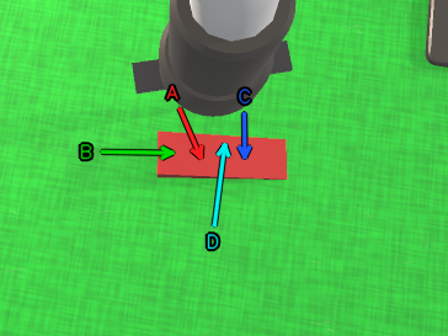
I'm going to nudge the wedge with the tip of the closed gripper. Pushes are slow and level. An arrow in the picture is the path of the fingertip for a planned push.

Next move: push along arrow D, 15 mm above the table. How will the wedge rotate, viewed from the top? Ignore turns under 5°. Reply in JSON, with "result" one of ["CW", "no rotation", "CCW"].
{"result": "CCW"}
